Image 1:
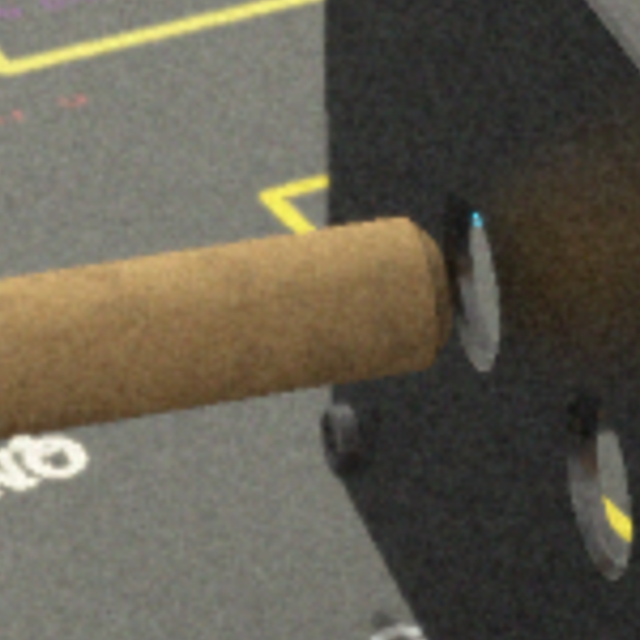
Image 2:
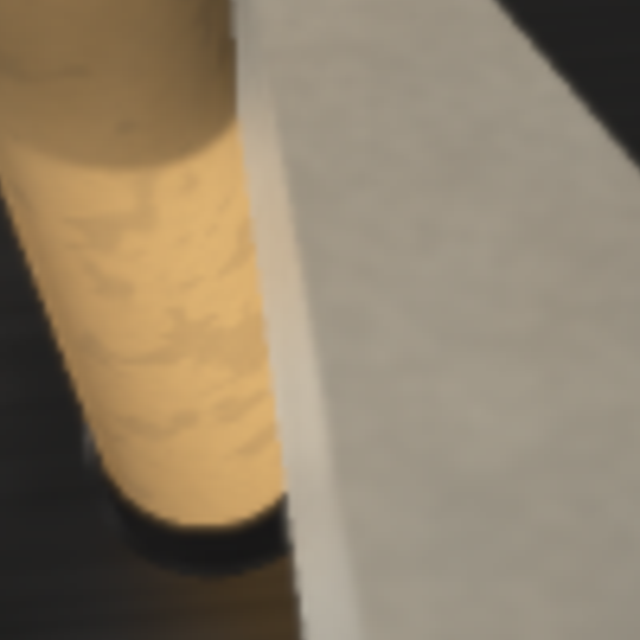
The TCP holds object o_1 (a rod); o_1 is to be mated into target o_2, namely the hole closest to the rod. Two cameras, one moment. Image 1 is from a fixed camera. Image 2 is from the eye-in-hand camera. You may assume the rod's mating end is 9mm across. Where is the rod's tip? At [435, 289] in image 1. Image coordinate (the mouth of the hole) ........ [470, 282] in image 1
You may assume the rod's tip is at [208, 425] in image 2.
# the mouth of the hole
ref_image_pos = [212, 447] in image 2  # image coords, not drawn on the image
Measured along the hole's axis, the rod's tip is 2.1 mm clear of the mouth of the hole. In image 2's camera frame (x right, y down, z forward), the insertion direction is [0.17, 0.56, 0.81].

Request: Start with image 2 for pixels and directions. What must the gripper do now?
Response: It's lined up and straight, so slide it straight in.
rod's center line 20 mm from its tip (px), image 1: [97, 344]
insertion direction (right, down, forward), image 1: [0.94, -0.15, 0.30]
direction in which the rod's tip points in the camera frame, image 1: [0.94, -0.16, 0.29]
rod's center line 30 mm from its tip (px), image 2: [117, 111]
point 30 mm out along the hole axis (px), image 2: [121, 147]
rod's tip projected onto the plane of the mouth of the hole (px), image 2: [213, 443]
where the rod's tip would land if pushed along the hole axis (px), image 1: [470, 284]
